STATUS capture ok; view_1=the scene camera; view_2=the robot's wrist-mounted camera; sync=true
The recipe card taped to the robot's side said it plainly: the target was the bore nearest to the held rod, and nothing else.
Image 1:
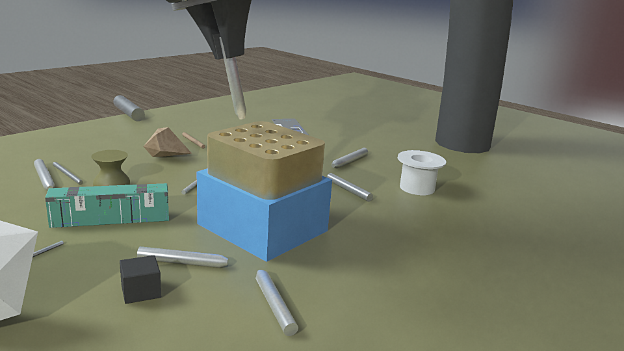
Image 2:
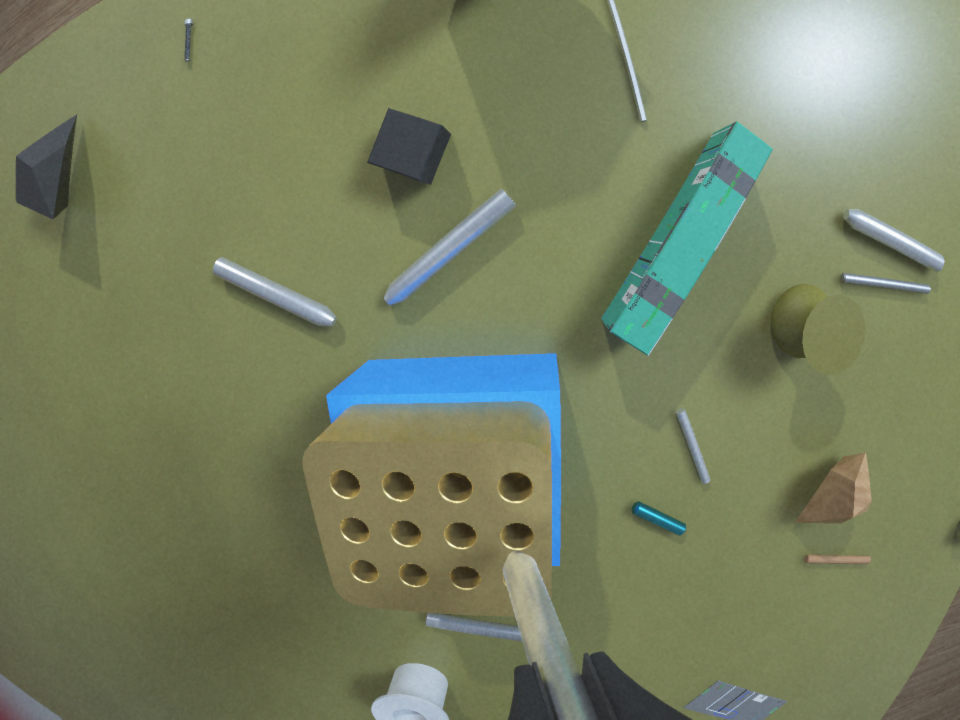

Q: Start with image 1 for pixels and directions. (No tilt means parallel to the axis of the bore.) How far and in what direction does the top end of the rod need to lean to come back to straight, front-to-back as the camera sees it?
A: 7° toward the camera
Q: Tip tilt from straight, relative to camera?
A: 7° toward the camera.
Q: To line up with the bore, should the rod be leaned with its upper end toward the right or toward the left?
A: Its upper end should be leaned toward the right.
